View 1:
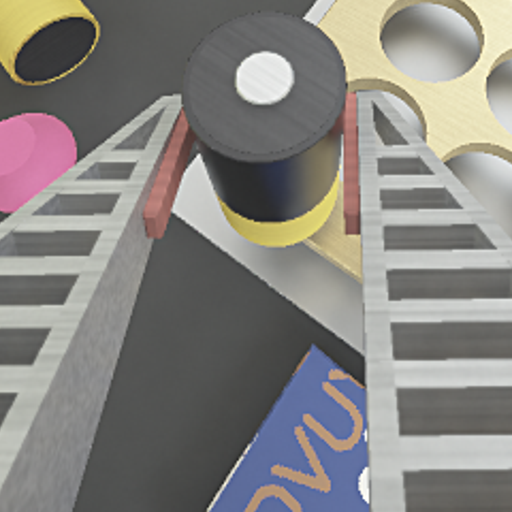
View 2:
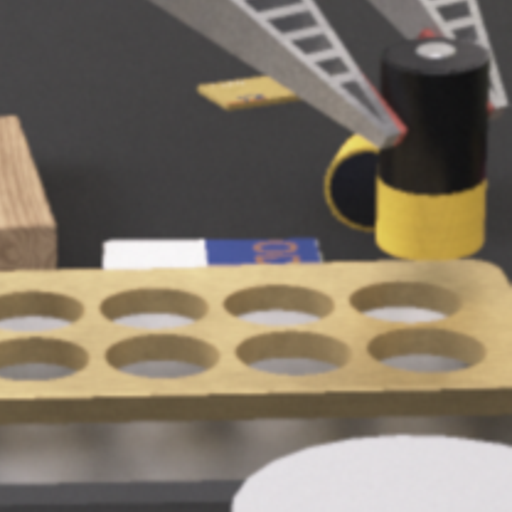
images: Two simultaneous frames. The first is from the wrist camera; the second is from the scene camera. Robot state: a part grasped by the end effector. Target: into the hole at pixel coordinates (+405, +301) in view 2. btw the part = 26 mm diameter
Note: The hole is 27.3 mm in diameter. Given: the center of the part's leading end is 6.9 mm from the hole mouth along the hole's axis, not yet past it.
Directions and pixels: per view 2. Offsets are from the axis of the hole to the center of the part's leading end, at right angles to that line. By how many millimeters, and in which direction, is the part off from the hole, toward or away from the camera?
24.4 mm away from the camera
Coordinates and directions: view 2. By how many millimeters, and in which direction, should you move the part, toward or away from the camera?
24.4 mm toward the camera
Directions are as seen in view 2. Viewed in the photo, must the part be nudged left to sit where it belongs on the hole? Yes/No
Yes
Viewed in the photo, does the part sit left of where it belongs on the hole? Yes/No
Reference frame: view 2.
No
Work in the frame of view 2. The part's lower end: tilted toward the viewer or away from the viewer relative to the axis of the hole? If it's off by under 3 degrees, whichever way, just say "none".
away
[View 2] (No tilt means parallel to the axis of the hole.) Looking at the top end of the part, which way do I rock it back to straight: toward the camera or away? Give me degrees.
Away from the camera, 4°
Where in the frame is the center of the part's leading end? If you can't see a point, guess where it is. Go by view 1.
(278, 183)
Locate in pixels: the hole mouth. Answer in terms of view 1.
(370, 130)
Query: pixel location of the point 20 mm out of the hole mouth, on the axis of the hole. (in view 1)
(371, 97)
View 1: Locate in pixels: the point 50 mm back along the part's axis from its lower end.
(264, 80)
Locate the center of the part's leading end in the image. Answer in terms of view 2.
(429, 241)
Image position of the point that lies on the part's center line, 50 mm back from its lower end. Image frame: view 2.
(435, 54)
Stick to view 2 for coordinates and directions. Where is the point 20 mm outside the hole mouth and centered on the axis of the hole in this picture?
(408, 224)
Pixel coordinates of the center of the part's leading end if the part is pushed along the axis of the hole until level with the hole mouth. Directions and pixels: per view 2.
(428, 266)
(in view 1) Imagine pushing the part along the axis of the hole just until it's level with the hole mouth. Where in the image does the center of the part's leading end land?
(281, 192)
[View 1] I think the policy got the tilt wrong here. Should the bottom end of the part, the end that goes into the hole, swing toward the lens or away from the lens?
away
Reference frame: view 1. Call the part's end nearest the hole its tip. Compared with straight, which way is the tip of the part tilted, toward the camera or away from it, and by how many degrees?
Toward the camera, 2°
